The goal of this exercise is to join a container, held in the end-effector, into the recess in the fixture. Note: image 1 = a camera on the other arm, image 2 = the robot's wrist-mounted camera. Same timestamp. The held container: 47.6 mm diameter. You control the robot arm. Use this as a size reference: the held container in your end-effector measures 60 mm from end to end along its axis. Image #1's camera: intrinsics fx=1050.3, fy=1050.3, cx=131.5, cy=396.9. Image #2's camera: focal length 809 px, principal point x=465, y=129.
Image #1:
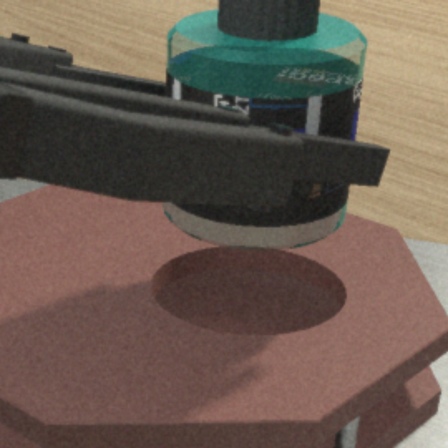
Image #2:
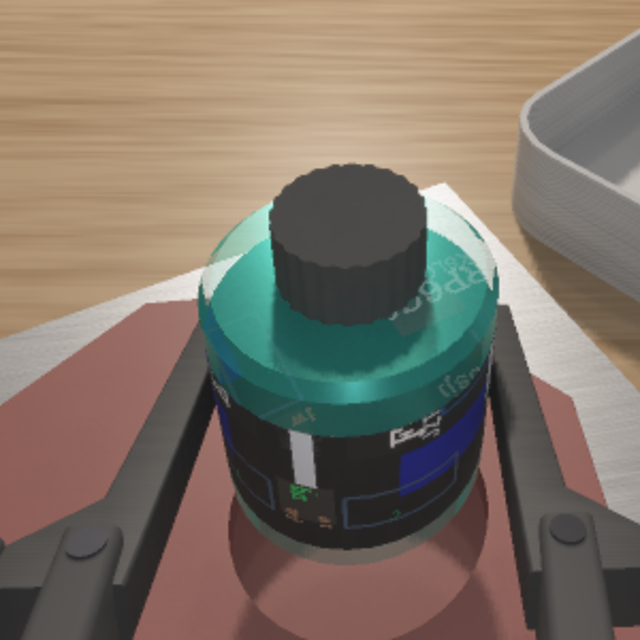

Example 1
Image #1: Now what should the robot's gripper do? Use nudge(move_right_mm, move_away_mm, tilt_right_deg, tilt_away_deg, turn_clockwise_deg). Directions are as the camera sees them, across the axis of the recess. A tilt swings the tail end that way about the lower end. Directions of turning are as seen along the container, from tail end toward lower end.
nudge(0.0, 0.0, 0, 0, 0)
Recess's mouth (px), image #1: x=247, y=287
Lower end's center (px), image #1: x=253, y=215
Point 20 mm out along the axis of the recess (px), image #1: x=253, y=219
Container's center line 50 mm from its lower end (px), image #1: x=267, y=18
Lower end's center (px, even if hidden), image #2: x=358, y=445
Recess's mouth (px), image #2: x=360, y=505
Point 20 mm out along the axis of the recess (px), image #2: x=358, y=448
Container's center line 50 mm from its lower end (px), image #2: x=350, y=258
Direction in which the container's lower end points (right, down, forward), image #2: [-0.05, 0.81, 0.58]
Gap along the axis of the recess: 21.1 mm
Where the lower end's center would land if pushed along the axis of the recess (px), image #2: x=360, y=505
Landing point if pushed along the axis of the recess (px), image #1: x=247, y=287
